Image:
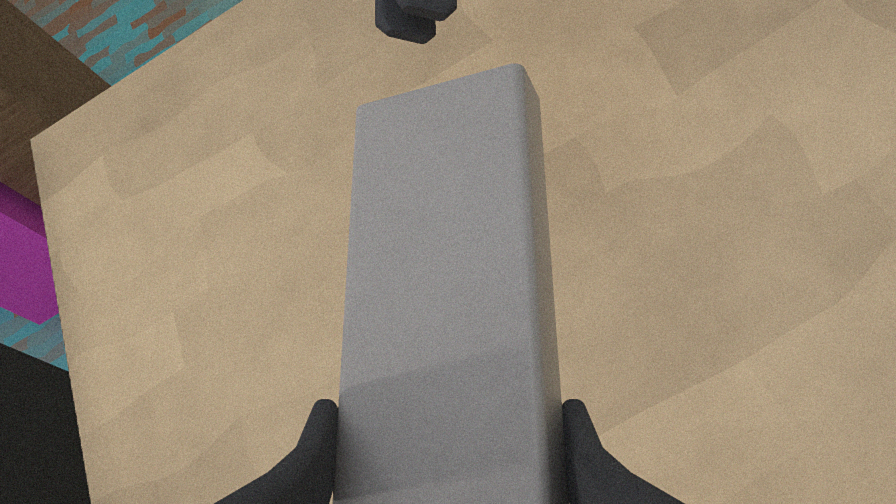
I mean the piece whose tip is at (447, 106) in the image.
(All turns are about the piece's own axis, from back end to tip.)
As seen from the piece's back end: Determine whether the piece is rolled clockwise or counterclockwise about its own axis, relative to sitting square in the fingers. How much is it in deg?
Counterclockwise, 22°
